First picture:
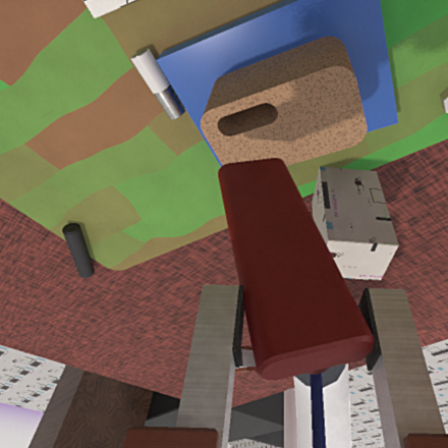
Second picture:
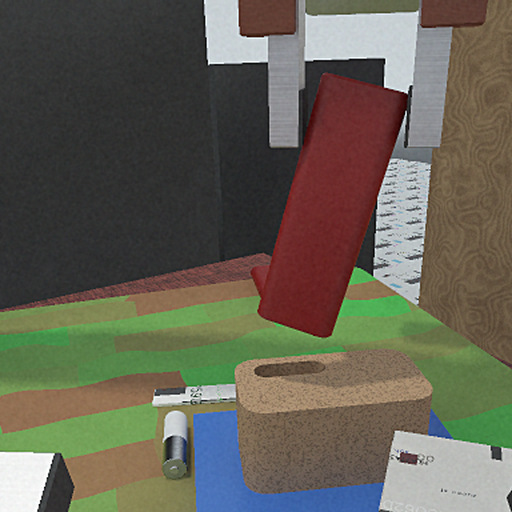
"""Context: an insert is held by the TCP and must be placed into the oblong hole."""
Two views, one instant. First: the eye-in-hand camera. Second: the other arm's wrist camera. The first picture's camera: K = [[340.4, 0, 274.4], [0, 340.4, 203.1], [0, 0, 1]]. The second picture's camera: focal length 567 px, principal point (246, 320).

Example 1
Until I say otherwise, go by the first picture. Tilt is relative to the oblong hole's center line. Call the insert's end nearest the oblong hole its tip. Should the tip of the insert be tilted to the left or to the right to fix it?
The tip should be tilted to the right.
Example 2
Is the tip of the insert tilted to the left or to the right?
The tip is tilted to the left.
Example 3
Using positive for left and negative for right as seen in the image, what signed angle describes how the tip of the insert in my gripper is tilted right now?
14°
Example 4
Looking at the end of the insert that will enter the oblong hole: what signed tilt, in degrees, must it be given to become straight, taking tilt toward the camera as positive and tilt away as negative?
8°
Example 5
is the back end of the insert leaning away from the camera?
no
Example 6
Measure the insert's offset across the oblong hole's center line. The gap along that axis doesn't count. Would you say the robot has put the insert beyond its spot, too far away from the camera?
Yes
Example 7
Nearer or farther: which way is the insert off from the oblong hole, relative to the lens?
Farther
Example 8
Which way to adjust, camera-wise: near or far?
Near.
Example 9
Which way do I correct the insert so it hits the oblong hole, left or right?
left
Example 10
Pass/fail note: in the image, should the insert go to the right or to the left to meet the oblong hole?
To the left
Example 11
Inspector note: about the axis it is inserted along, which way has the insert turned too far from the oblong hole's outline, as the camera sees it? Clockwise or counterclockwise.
clockwise
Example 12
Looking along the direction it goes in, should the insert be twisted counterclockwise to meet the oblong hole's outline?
Yes.
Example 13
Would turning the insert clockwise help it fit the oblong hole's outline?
No.
